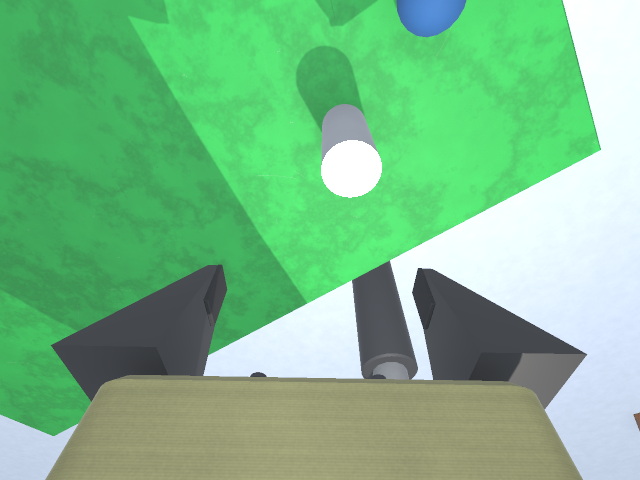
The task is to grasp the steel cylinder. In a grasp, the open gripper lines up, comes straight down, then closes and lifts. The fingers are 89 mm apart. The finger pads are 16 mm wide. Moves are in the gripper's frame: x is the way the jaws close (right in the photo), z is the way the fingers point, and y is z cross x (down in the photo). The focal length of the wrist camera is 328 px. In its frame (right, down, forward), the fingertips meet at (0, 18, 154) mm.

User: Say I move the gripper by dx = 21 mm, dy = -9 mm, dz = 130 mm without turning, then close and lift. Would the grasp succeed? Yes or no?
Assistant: Yes

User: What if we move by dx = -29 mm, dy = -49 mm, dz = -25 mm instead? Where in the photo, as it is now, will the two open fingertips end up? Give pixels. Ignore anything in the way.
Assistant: (92, 213) and (367, 217)

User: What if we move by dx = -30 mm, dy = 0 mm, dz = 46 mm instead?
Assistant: (192, 224) and (344, 226)

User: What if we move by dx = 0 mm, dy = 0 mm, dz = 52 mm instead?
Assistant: (246, 219) and (395, 222)

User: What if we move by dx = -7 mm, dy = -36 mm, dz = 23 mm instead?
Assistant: (211, 185) and (402, 188)

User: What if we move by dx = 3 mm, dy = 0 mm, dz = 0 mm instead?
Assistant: (231, 277) and (421, 280)

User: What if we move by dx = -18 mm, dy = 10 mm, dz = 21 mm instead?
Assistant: (203, 264) and (368, 267)

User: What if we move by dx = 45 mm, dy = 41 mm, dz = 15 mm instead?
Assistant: (319, 314) and (473, 317)

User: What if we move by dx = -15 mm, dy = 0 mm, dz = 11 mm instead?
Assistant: (200, 261) and (379, 264)
